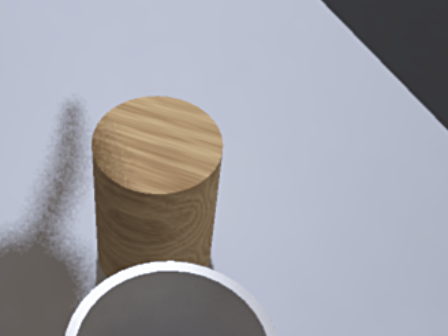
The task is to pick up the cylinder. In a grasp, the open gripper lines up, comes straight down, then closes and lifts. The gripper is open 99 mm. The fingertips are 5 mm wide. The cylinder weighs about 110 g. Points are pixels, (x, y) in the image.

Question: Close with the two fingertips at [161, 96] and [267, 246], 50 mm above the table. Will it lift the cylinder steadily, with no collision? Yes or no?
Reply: No
